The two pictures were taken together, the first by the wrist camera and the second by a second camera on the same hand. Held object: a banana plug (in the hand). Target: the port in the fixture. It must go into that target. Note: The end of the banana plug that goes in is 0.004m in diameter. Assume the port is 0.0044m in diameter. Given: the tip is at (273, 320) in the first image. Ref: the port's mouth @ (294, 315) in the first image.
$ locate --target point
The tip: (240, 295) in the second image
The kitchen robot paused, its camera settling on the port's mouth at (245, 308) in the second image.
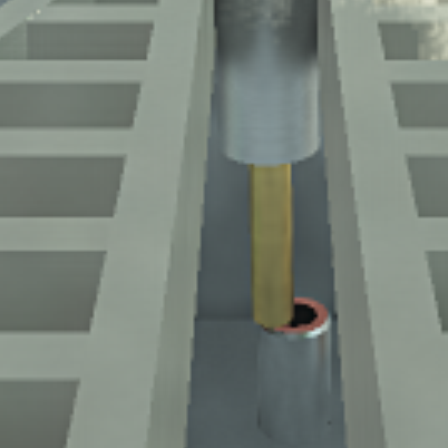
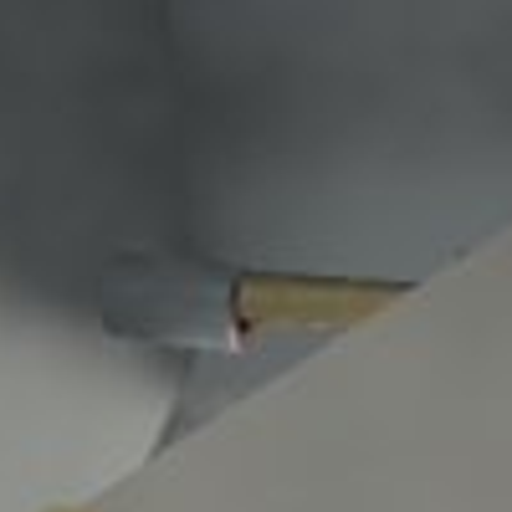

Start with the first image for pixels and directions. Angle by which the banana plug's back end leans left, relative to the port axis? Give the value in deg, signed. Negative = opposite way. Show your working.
Tip at (273, 320)
30 mm back along its center line: (266, 19)
If it were straight, that would be at (273, 19)
The difference has a component of 7.1 px left
At about 11.01 px/mm, that's 7.1 / 11.01 = 0.6 mm
Its back end leans asin(0.6 / 30) = 1° that way, so its tip points right
Answer: 1
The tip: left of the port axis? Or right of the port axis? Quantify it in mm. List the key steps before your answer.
Tip at (273, 320), port at (294, 315)
Gap along the axis ≈ 0.2 mm
Pushed straight in, it lands at (273, 322)
Its miss has a component of 21.2 px left
Scale that way ≈ 10.49 px/mm
Offset = 21.2 / 10.49 = 2.0 mm
Answer: 2.0 mm left
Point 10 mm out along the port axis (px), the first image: (294, 218)
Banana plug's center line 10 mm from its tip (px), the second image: (361, 304)
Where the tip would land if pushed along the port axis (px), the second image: (238, 294)
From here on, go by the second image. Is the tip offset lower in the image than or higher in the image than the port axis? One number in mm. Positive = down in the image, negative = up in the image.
-1.0
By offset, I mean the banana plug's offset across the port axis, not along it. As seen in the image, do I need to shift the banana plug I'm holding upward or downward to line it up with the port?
downward
